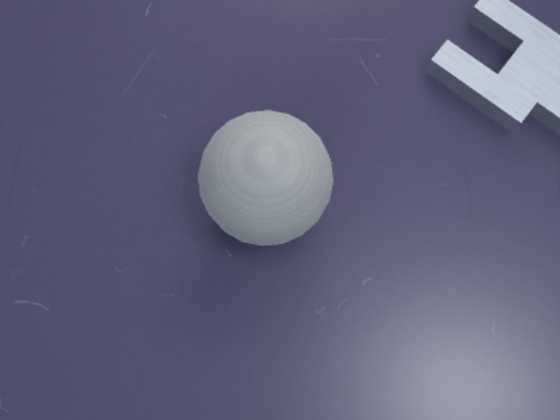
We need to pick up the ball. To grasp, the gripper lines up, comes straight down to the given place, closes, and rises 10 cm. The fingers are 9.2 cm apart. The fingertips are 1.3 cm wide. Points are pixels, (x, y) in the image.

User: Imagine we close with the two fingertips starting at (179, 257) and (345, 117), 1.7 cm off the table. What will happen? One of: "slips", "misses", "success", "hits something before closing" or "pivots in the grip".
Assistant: success
